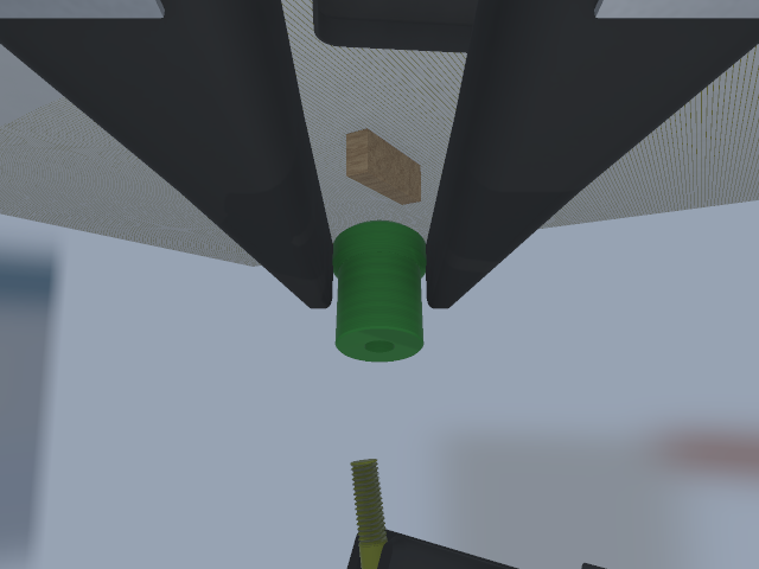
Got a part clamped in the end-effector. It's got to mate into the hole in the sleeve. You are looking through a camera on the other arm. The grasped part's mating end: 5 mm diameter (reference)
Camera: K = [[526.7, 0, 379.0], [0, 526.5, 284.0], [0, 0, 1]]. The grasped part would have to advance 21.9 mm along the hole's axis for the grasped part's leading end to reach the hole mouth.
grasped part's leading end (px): (363, 460)
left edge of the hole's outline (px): (364, 346)
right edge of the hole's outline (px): (394, 346)
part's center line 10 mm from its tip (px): (370, 522)
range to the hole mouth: 10.4 cm
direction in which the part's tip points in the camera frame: [-0.13, -0.96, 0.23]
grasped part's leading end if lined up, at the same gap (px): (379, 462)
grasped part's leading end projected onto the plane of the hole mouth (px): (365, 344)
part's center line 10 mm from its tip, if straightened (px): (362, 523)
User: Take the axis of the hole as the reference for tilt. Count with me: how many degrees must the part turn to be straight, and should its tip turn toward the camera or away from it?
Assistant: 16 degrees, away from the camera.
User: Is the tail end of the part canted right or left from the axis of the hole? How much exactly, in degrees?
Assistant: right, 8 degrees
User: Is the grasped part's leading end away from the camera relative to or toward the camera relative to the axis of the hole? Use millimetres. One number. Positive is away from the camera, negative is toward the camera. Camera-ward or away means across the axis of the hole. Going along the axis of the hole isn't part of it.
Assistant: -1.2
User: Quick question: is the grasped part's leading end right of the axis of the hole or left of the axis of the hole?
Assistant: left
